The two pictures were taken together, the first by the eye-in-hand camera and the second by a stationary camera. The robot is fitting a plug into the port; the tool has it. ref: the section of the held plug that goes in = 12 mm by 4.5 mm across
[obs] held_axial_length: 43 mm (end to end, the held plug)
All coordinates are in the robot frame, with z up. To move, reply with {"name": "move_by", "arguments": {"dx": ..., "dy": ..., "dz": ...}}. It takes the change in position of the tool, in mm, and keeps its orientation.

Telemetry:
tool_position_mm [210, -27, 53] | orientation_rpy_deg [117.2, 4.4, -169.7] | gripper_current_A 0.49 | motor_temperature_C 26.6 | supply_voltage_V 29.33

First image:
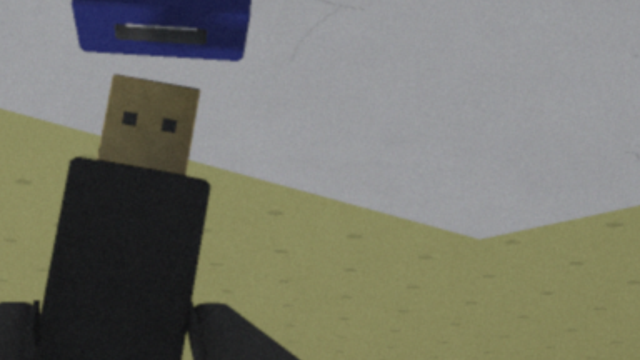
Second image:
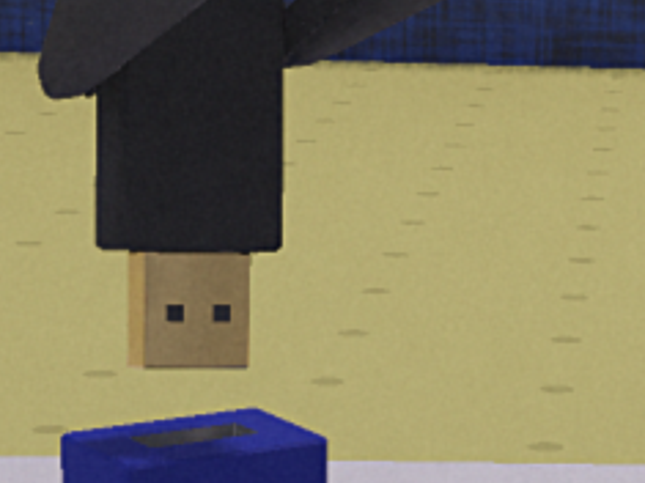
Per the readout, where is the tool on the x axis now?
210
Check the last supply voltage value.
29.33 V
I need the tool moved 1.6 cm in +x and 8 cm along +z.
{"name": "move_by", "arguments": {"dx": 16, "dy": 0, "dz": 80}}
